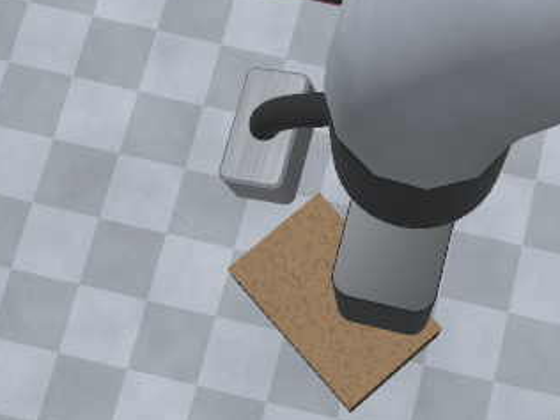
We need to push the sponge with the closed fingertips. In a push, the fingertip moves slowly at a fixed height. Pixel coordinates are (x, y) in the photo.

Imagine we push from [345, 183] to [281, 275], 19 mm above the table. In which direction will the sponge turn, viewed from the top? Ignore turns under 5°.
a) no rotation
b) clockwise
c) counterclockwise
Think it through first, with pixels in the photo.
In the photo, it goes mostly down.
The center of mass is at [334, 302].
The push's line passes left of the center of mass.
Pushing down, left of the center of mass, turns it counterclockwise.
Answer: c
